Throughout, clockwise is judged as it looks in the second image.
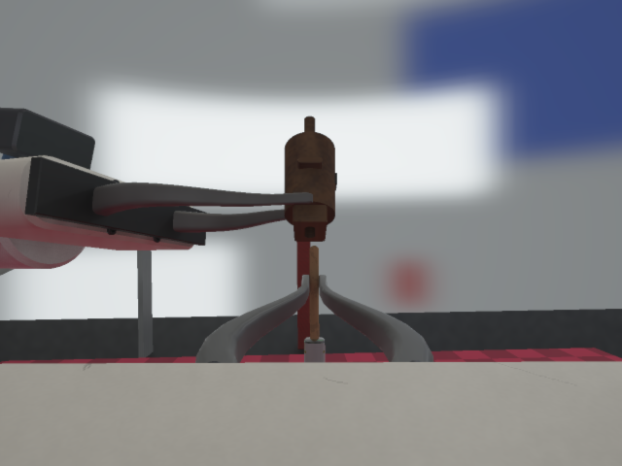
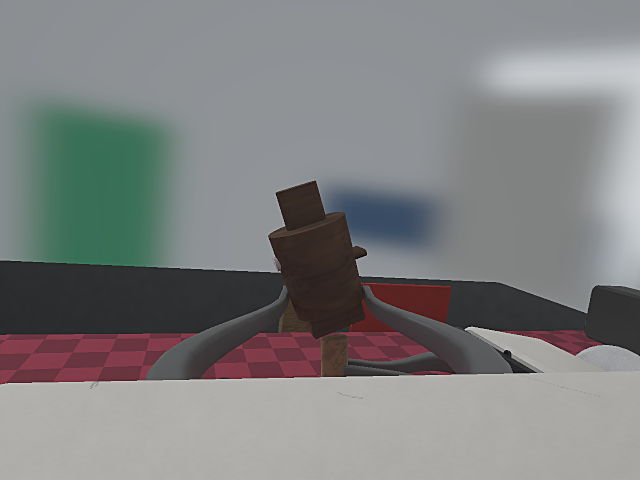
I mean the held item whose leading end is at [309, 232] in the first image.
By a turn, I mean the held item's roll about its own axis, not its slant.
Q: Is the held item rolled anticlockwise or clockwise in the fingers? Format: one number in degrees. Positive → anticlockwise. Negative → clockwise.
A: +18
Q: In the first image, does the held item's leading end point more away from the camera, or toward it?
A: Toward
